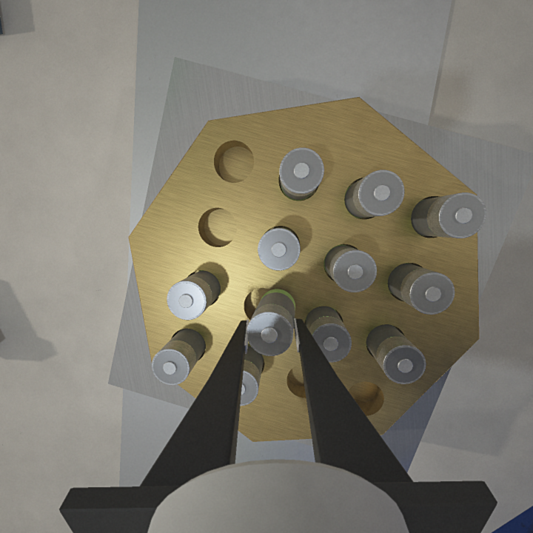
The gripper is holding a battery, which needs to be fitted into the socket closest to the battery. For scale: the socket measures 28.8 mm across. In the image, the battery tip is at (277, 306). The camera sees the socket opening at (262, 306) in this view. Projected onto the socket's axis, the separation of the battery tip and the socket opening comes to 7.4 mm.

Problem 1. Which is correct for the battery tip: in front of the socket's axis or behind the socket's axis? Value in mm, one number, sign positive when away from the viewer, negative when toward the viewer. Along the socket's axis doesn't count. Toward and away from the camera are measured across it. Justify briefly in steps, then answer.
Leading end at (277, 306), socket at (262, 306)
Gap along the axis ≈ 7.4 mm
Pushed straight in, it lands at (277, 303)
Its miss has a component of 6.3 px toward the viewer
Scale that way ≈ 1.28 px/mm
Offset = 6.3 / 1.28 = 4.9 mm
Answer: -4.9
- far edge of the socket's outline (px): (258, 324)
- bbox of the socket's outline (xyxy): [243, 288, 281, 324]
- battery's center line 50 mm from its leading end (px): (269, 334)
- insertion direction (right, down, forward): [0.07, -0.14, 0.99]
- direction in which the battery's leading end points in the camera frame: [0.13, -0.17, 0.98]
